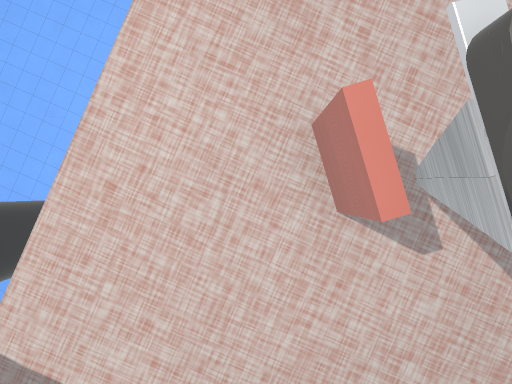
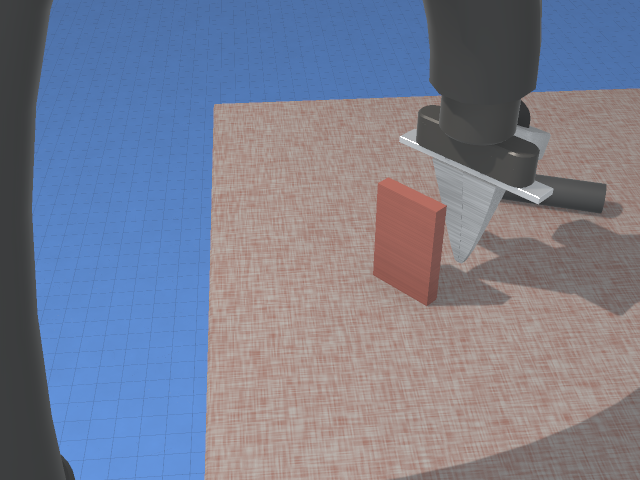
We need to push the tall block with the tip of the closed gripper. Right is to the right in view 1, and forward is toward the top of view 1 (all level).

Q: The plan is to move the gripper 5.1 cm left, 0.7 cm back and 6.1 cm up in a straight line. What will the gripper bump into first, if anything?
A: The tall block
